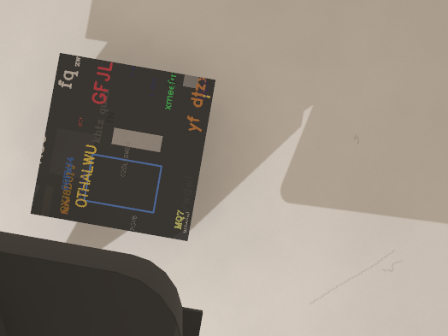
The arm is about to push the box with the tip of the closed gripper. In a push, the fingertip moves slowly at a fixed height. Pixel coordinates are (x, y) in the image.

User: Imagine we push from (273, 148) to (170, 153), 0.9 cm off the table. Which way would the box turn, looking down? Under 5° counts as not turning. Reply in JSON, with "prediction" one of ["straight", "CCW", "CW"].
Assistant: {"prediction": "straight"}
